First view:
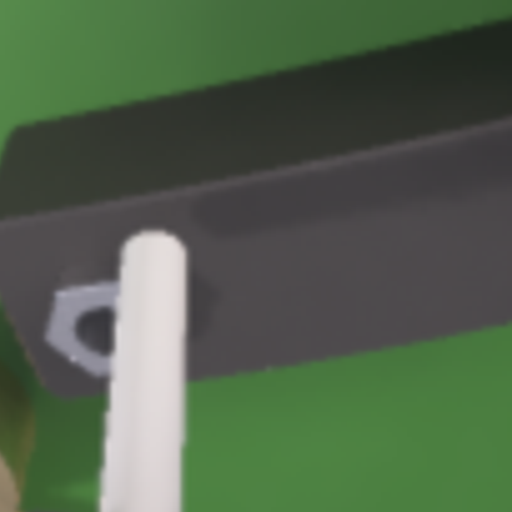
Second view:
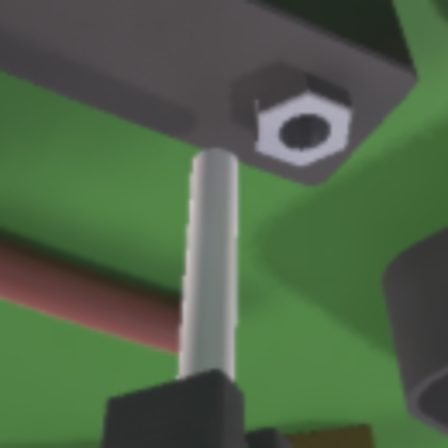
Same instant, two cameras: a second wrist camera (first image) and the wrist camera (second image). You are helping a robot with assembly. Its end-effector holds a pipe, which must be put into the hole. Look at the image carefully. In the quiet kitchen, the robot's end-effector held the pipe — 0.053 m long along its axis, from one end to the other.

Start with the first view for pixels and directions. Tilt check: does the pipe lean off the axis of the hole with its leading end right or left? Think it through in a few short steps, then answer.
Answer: Leading end at (154, 257)
30 mm back along its center line: (143, 458)
If it were straight, that would be at (119, 465)
The difference has a component of 22.4 px right
At about 11.17 px/mm, that's 22.4 / 11.17 = 2.0 mm
Its back end leans asin(2.0 / 30) = 4° that way, so its leading end points left
Answer: left

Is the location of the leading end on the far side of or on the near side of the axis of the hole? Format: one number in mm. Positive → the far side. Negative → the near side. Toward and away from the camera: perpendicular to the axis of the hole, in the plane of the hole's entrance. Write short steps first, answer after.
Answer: The first view: leading end at (154, 257), hole at (108, 332)
The second view: leading end at (215, 164), hole at (304, 132)
Let g be the gap along the axis, d the offset away from the first view's camera, and s the offset to the right in the first view
s ≈ 3.5 mm
In the first view it looks -8.9 mm out along the axis: 0.7 g + 0.72 d - 0.01 s = -8.9
In the second view it looks 2.5 mm out along the axis: 0.73 g - 0.27 d - 0.63 s = 2.5
Solving: g = 1.4 mm, d = -13.7 mm
Answer: -13.7

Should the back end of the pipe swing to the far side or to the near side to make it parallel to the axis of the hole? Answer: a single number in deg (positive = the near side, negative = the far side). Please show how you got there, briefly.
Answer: If it were straight, the pipe would be seen about 41° from end-on
It's seen about 38° from end-on
Its back end leans 41 - 38 = 3° to the near side, so its leading end points to the far side
Answer: -3

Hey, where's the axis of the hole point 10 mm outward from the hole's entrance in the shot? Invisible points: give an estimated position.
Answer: (96, 393)

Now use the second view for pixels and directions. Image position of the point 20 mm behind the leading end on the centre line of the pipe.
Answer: (211, 269)

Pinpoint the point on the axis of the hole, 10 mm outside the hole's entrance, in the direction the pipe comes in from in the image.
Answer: (313, 182)

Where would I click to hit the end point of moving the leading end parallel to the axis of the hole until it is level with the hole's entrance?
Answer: (215, 157)

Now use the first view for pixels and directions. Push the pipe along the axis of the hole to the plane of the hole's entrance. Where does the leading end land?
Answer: (155, 249)

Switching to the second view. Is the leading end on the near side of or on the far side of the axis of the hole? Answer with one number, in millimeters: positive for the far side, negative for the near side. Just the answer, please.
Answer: 3.2
